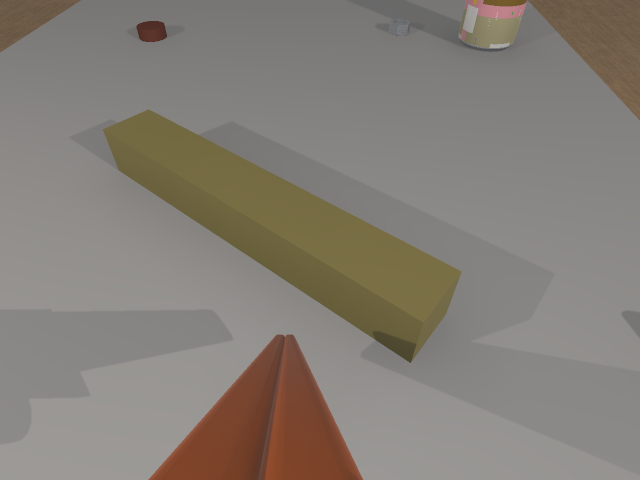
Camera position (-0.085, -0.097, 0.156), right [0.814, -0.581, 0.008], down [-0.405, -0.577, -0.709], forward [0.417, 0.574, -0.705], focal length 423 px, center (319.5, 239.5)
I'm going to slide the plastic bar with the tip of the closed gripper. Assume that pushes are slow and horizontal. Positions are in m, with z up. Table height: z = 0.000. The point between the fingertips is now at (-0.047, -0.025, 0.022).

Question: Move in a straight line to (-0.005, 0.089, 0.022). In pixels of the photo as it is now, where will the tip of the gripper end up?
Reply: (240, 159)

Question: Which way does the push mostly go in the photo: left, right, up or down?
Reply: up

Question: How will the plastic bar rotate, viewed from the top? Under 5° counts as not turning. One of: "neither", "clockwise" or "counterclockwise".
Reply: neither
